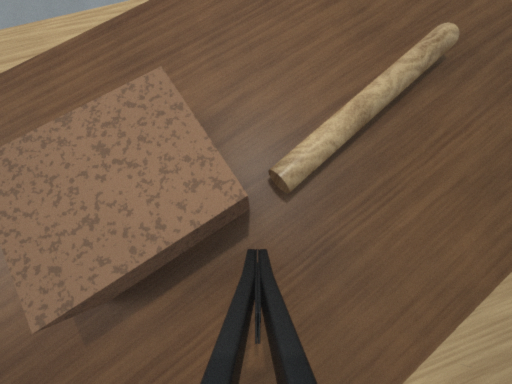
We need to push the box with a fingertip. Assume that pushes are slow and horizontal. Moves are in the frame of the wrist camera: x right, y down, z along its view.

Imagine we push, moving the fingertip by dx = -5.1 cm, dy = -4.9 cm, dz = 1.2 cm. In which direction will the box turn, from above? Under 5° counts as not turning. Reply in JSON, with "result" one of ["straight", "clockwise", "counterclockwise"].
{"result": "counterclockwise"}

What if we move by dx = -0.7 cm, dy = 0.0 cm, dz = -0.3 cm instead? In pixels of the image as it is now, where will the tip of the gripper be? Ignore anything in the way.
(245, 263)

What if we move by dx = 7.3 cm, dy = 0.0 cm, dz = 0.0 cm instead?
(381, 261)
